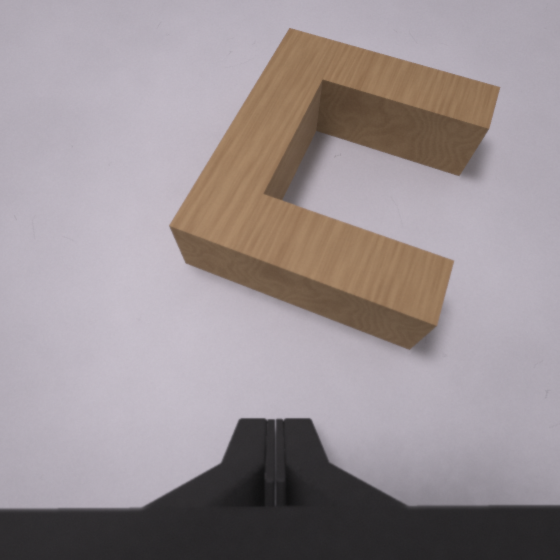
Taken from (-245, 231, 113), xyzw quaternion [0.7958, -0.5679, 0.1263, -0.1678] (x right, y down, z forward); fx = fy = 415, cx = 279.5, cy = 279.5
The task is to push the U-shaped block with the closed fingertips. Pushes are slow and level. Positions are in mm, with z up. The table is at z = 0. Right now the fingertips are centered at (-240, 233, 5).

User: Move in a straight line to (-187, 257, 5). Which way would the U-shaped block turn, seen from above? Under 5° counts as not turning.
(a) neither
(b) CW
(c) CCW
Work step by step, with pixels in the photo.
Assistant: The push goes from (275, 439) to (255, 233).
In the photo, it goes mostly up.
The center of mass is at (324, 168). Projected to the push's height, it's at (322, 180).
The push's line passes left of the center of mass.
Pushing up, left of the center of mass, turns it clockwise.
Answer: b
